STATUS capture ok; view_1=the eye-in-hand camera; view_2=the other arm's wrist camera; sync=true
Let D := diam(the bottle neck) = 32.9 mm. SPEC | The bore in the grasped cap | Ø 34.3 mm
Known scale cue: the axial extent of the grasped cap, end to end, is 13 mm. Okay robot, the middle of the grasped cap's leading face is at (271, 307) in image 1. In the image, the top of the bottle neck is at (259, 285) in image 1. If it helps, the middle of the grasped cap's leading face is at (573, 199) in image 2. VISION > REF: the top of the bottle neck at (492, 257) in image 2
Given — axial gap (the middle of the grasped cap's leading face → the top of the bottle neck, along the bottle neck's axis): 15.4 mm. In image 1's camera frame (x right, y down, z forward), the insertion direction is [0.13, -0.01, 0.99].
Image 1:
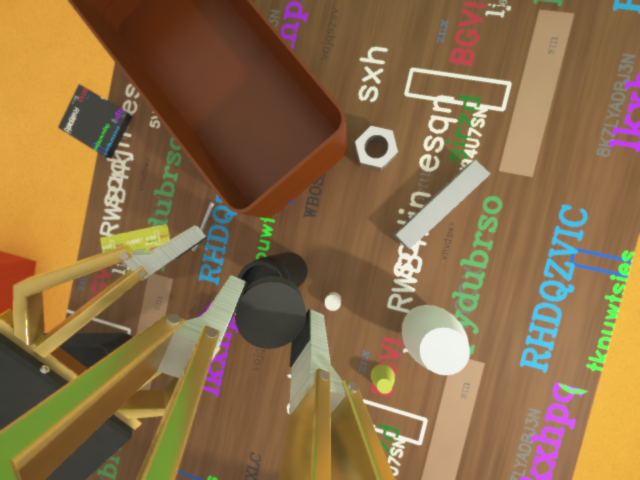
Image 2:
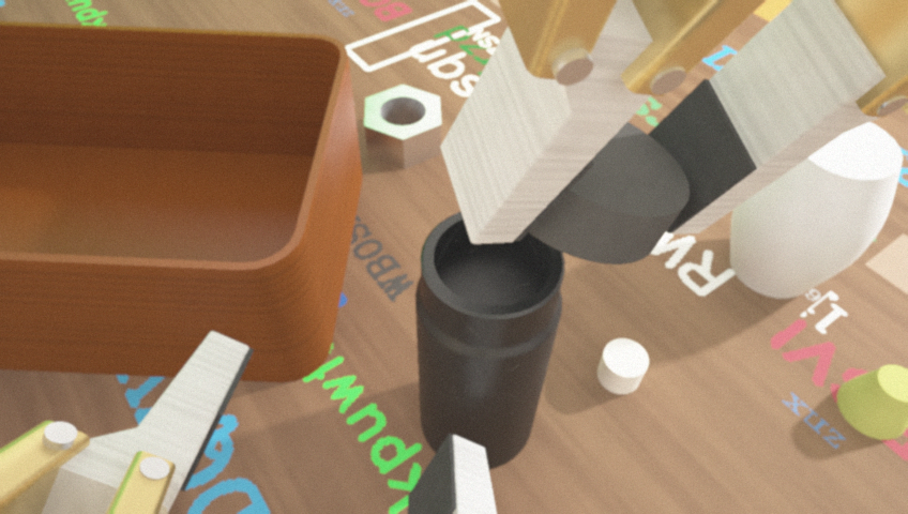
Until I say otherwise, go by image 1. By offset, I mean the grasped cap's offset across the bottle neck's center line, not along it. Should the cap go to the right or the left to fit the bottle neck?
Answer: It should go to the left.

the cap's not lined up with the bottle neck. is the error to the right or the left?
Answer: to the right
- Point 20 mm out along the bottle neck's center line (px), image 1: (247, 291)

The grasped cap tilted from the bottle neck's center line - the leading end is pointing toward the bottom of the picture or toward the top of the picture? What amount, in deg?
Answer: 7° up

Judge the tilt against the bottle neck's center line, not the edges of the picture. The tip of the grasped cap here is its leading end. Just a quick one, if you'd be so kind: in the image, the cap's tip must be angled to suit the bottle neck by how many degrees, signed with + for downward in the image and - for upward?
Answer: +7°
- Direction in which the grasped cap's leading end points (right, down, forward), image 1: [-0.17, -0.14, 0.98]

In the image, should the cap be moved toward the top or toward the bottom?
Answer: Top

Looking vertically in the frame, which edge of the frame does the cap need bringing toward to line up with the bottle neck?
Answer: The top edge
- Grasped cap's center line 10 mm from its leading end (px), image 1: (271, 314)
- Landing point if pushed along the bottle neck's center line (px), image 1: (278, 301)
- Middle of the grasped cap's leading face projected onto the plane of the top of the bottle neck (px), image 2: (562, 247)
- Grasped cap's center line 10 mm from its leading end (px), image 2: (594, 162)

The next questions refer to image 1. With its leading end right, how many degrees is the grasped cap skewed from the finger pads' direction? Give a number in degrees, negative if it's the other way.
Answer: 0
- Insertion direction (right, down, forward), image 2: [-0.02, 0.64, 0.77]
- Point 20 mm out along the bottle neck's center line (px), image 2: (499, 194)

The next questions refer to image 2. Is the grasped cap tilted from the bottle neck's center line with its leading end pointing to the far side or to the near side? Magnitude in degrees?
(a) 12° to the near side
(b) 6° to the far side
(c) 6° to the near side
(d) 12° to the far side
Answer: a

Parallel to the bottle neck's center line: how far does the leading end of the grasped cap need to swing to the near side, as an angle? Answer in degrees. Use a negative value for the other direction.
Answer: -12
